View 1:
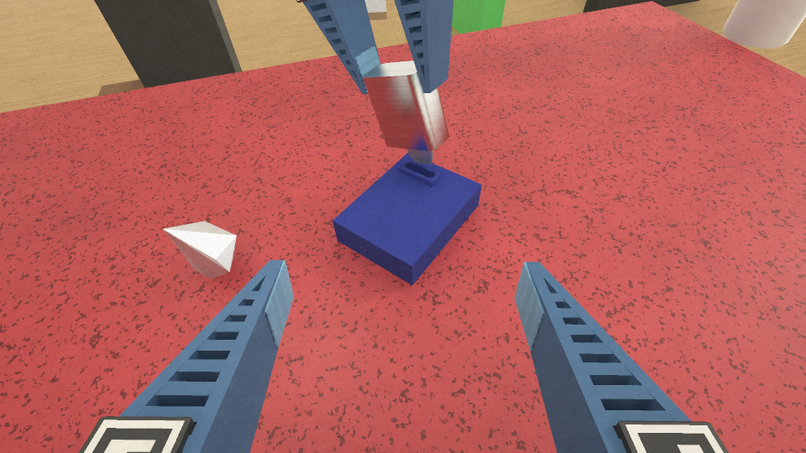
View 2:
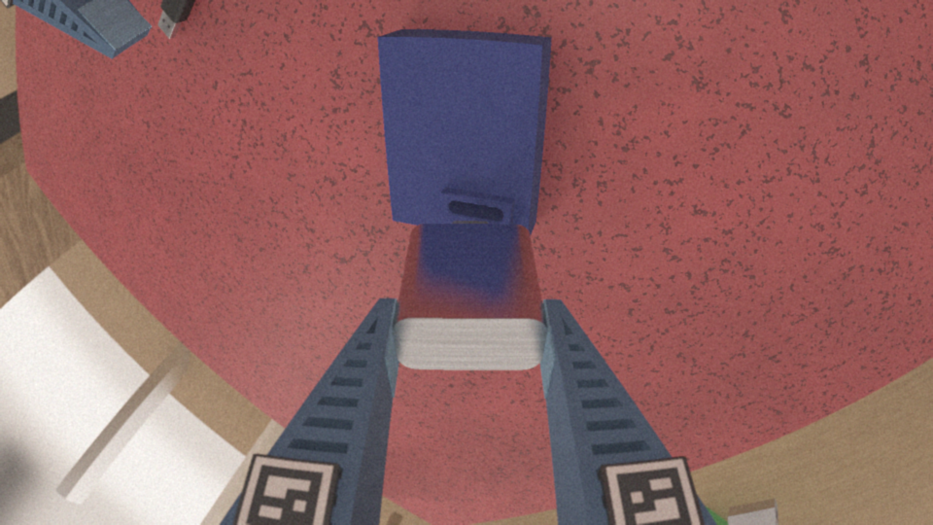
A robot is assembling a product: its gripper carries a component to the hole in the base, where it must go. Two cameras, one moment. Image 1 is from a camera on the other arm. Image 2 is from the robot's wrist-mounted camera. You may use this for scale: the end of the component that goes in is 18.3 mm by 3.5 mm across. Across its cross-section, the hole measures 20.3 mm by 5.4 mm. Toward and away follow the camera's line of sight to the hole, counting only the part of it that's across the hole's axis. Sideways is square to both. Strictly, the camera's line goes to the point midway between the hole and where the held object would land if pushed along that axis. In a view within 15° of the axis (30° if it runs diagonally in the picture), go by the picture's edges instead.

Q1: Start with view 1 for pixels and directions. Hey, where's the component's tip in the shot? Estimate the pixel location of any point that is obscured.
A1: [423, 162]
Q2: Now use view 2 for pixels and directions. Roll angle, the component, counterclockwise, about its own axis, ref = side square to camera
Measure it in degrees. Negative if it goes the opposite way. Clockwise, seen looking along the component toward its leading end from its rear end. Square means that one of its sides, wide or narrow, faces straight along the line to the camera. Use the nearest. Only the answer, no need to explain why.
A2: 0
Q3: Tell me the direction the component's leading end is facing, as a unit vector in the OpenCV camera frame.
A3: [0.01, -0.61, 0.79]
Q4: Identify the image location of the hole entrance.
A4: [475, 211]
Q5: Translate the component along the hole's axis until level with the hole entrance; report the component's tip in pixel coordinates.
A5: [473, 218]
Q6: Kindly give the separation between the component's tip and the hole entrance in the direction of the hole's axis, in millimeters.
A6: 4 mm
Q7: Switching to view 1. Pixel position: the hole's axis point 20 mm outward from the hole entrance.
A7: [419, 142]
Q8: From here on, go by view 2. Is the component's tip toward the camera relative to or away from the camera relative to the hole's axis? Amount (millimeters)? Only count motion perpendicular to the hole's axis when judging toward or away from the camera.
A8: Away, 3 mm
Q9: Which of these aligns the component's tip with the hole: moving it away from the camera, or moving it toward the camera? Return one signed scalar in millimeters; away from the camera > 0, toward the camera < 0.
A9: -3
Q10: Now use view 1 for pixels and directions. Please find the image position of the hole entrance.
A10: [419, 169]
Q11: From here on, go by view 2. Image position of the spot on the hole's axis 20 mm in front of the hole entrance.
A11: [455, 242]
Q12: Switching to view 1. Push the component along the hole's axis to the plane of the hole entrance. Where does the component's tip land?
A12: [423, 167]
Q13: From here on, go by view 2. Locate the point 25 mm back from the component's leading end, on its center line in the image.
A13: [470, 268]
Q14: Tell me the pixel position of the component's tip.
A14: [470, 223]
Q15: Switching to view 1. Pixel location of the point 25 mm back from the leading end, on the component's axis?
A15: [412, 124]
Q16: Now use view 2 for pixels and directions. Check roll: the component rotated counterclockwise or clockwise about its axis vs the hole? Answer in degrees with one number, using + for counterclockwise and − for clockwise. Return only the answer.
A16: 0
